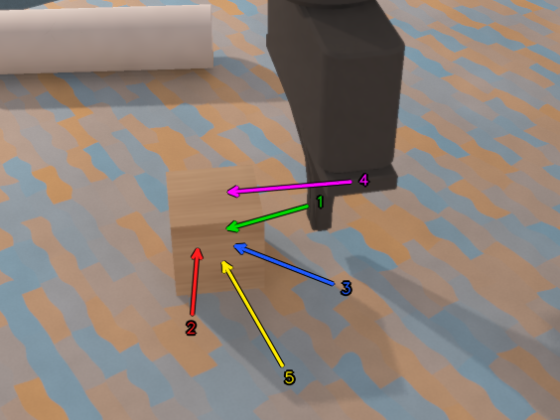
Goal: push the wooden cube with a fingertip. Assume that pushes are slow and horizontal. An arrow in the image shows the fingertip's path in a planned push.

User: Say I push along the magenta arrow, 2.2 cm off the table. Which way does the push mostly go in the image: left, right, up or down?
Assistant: left

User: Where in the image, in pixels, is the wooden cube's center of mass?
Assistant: [215, 229]

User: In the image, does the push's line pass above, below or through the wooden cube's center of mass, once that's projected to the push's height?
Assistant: Above it

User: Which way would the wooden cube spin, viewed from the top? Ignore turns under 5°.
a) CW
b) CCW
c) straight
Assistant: b
